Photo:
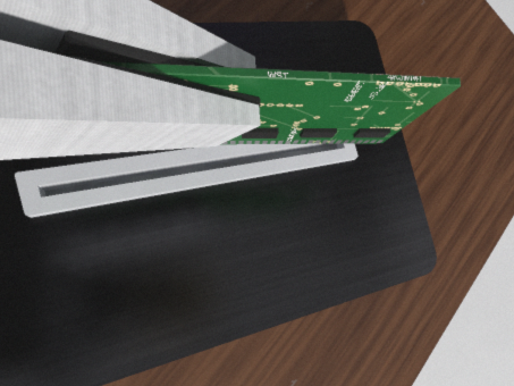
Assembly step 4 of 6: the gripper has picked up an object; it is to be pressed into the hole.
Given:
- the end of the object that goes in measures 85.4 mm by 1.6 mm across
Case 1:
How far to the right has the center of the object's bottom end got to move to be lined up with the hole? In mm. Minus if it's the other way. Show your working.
Leading end at (227, 141), hole at (214, 163)
Gap along the axis ≈ 19.5 mm
Pushed straight in, it lands at (220, 163)
Its miss has a component of 5.9 px to the right
Scale that way ≈ 3.55 px/mm
Offset = 5.9 / 3.55 = 1.7 mm
=> -1.7
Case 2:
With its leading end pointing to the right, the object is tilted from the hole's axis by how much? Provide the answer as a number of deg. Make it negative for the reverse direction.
+5
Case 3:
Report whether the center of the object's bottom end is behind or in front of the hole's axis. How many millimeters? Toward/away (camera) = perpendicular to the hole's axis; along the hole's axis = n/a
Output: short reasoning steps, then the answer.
Leading end at (227, 141), hole at (214, 163)
Gap along the axis ≈ 19.5 mm
Pushed straight in, it lands at (220, 163)
Its miss has a component of 2.7 px away from the viewer
Scale that way ≈ 3.17 px/mm
Offset = 2.7 / 3.17 = 0.9 mm
=> Behind, 0.9 mm
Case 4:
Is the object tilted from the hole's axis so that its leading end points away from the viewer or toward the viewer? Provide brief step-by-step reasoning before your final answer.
If it were straight, the object would be seen about 20° from end-on
It's seen about 14° from end-on
Its rear end leans 20 - 14 = 6° toward the viewer, so its leading end points away from the viewer
=> Away
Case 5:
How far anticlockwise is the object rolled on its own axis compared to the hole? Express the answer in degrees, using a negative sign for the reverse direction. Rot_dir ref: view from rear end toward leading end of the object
-10
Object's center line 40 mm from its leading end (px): (224, 80)
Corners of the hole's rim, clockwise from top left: (40, 184), (340, 139), (343, 148), (43, 196)
